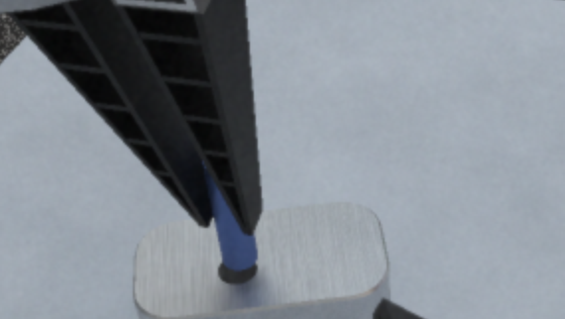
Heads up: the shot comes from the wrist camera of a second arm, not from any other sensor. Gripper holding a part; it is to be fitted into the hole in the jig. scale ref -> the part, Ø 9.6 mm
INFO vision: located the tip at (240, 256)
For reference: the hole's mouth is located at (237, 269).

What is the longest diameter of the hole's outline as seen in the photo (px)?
40 px

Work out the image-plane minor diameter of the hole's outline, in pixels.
29 px

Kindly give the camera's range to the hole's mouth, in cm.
26.3 cm

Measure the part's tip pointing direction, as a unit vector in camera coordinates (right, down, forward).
[0.08, 0.70, 0.71]

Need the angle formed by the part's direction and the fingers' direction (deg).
14°

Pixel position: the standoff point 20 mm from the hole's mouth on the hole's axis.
(227, 215)

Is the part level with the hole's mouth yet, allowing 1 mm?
No

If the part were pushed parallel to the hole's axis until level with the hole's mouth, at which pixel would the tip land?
(242, 266)

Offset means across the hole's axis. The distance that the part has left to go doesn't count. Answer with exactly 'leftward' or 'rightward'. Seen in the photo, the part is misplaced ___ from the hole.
rightward

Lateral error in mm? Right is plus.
1.3 mm
